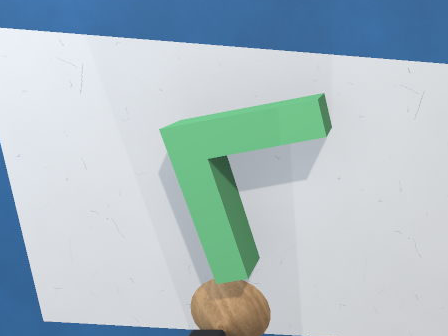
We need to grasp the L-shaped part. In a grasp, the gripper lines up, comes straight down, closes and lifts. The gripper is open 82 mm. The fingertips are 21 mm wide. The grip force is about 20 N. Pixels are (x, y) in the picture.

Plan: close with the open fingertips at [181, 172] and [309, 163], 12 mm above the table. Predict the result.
It's held firmly, and lifts cleanly.
